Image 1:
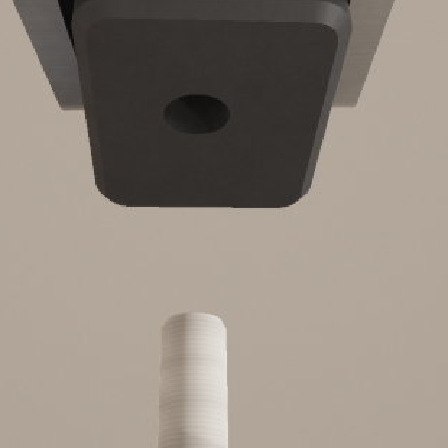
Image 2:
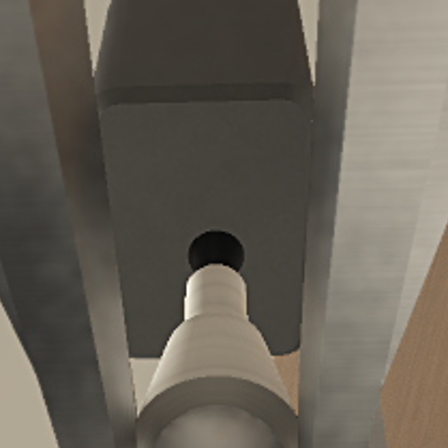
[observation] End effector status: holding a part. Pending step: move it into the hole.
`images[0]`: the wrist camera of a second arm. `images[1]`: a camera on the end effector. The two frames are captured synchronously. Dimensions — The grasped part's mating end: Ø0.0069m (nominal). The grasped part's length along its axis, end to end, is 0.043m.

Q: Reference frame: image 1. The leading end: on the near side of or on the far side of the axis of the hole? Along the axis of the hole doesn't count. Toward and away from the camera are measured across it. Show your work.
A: Image 1: leading end at [193, 323], hole at [196, 115]
Image 2: leading end at [215, 288], hole at [216, 256]
Let g be the gap along the axis, d the offset away from image 1's camera, and s the offset to the right in image 1
s ≈ -0.3 mm
In image 1 it looks 22.1 mm out along the axis: 0.8 g + 0.6 d = 22.1
In image 2 it looks 3.6 mm out along the axis: 0.48 g - 0.88 d + 0.03 s = 3.6
Solving: g = 21.8 mm, d = 7.8 mm
Answer: Far side
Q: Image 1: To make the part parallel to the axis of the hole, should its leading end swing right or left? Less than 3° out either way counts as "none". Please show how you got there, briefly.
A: Leading end at [193, 323]
10 mm back along its center line: [192, 422]
If it were straight, that would be at [193, 422]
The difference has a component of 0.2 px left
At about 10.24 px/mm, that's 0.2 / 10.24 = 0.0 mm
Its back end leans asin(0.0 / 10) = 0° that way
Answer: none
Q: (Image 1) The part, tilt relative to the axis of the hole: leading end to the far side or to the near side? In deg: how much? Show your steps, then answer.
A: If it were straight, the part would be seen about 68° from end-on
It's seen about 68° from end-on
Its back end leans 68 - 68 = 0°
Answer: 0°
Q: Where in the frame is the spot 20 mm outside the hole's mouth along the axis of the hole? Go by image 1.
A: [196, 275]
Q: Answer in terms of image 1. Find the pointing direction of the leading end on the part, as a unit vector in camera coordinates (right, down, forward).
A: [-0.01, -0.79, 0.62]
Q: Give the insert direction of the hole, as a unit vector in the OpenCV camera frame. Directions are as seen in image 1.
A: [-0.01, -0.79, 0.62]
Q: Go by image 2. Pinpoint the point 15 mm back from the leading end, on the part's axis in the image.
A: [216, 361]
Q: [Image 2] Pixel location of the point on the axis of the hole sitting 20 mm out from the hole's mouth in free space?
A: [216, 337]
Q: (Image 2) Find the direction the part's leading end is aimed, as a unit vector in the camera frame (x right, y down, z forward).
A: [0.00, -0.67, 0.75]
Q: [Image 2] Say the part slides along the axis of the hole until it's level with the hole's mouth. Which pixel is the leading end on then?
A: [215, 201]
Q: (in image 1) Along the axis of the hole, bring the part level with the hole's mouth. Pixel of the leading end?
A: [194, 153]
